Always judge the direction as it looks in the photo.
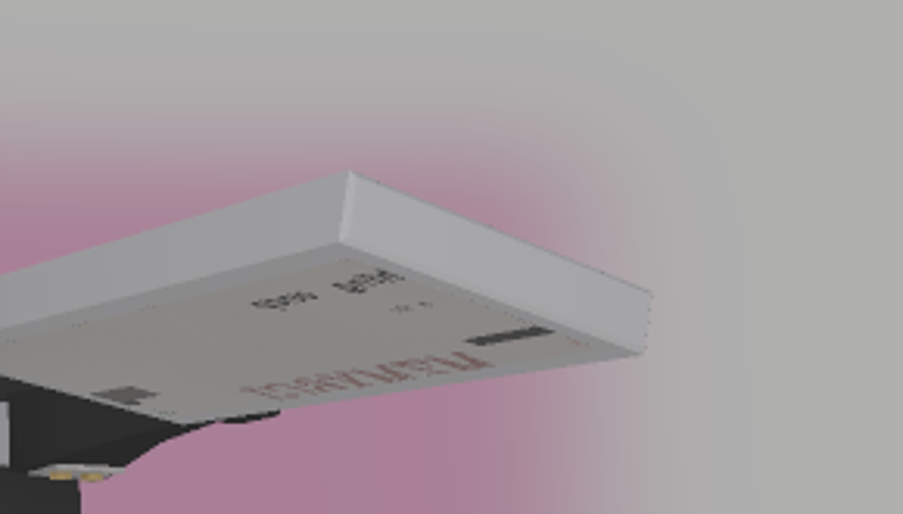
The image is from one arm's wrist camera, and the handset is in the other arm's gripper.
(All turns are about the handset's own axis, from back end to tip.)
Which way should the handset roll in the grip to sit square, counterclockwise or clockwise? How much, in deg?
Counterclockwise, 10°

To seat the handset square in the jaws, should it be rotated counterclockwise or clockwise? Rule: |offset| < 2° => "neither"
Counterclockwise
